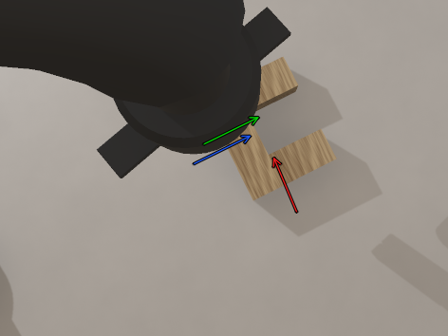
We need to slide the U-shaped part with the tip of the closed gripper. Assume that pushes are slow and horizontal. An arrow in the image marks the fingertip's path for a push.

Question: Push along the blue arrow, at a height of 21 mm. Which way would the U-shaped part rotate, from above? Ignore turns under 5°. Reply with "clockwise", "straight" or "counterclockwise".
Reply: straight
